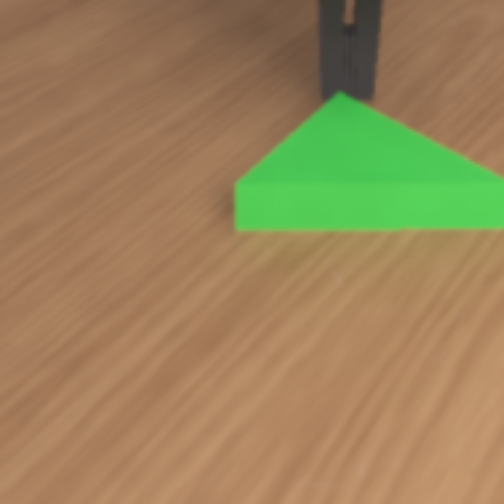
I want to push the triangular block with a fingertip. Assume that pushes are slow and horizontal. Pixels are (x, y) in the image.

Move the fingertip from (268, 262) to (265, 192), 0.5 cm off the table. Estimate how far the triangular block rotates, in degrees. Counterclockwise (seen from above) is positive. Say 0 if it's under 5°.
-23
